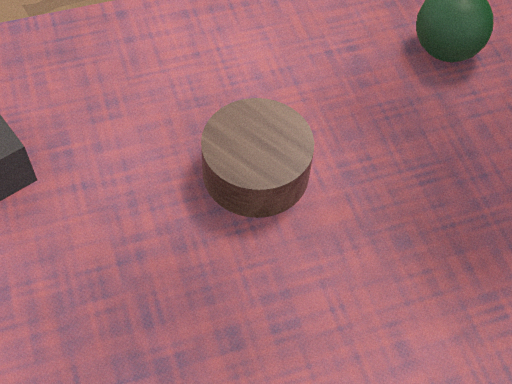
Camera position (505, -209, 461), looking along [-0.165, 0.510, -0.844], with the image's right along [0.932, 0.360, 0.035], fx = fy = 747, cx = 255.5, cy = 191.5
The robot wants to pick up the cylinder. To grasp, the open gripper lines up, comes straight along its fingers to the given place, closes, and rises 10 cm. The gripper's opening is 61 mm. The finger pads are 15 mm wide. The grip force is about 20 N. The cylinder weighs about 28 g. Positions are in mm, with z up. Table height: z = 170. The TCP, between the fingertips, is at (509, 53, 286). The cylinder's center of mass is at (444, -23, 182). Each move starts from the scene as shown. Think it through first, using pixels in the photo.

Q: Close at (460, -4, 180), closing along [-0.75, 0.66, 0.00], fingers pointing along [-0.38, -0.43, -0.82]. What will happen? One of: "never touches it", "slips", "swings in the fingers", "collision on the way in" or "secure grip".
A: Open fingertips: (273, 94) and (338, 189)
Their height above the table: 10 mm
Way in: clear.
The fingers overlap it by 10 mm from their tips.
They meet a corner or a slope.
That's too steep for friction to hold.
Answer: slips

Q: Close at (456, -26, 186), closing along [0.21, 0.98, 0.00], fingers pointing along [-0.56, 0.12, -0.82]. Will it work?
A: Open fingertips: (241, 214) and (314, 121)
Their height above the table: 16 mm
Way in: clear.
The fingers overlap it by 13 mm from their tips.
Width at the pads: 47 mm
Once gripped, the pads press on it about 20° from head-on.
Weight: about 28 g
Center of mass: (256, 157)
The pads can hold that.
Answer: Yes
